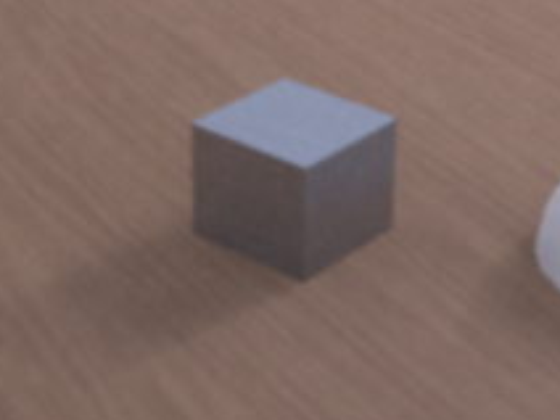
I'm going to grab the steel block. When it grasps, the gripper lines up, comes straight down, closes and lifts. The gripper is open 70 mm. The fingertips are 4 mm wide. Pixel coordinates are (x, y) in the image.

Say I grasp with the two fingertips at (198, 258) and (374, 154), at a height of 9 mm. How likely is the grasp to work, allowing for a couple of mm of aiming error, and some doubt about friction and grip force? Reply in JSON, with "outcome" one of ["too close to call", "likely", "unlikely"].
{"outcome": "likely"}
